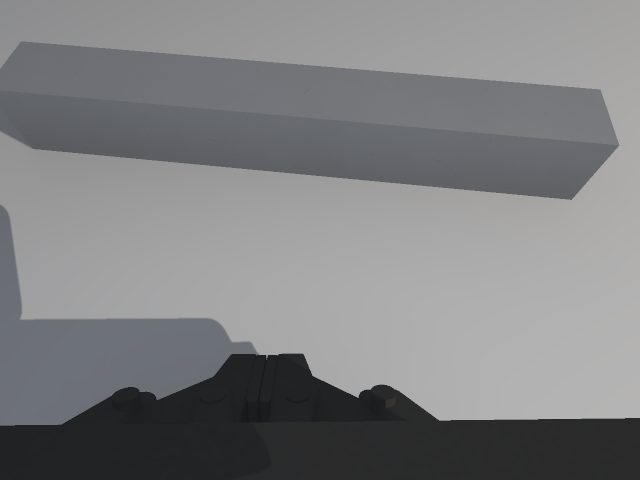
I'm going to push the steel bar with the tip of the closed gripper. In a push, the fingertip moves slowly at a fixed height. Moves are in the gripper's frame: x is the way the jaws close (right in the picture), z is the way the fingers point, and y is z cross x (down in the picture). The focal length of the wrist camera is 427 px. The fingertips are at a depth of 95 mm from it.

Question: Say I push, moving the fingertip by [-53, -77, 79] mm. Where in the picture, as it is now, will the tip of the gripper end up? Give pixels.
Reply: [134, 60]

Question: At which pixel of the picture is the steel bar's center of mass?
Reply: [298, 121]

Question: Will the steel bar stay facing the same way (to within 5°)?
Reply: No
